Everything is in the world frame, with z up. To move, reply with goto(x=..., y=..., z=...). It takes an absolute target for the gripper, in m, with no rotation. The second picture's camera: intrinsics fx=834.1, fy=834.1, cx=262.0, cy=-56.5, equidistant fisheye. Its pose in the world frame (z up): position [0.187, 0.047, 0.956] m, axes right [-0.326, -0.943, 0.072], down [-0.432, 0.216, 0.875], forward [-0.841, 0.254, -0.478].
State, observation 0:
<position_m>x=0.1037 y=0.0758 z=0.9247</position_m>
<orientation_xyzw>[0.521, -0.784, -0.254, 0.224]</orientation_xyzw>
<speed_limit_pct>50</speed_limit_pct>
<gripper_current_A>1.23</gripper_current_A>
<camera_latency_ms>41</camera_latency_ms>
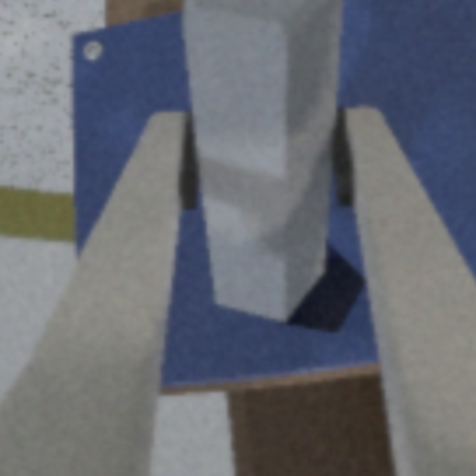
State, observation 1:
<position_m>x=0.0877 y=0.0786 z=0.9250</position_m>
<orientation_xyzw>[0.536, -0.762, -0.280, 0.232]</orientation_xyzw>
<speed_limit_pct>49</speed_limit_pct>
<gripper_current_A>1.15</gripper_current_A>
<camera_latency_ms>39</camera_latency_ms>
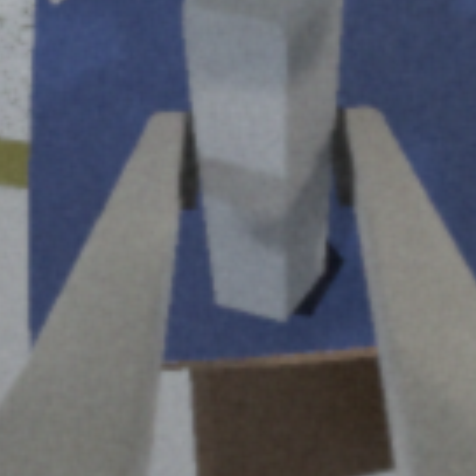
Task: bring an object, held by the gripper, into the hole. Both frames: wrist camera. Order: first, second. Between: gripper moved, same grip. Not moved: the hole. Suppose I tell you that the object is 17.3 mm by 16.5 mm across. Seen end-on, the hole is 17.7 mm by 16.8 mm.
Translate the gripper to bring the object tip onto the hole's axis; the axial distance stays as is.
goto(x=0.0873, y=0.0757, z=0.9230)
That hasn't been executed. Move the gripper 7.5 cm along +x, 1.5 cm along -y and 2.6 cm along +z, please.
goto(x=0.1627, y=0.0636, z=0.9510)
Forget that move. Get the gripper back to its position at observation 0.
goto(x=0.1037, y=0.0758, z=0.9247)
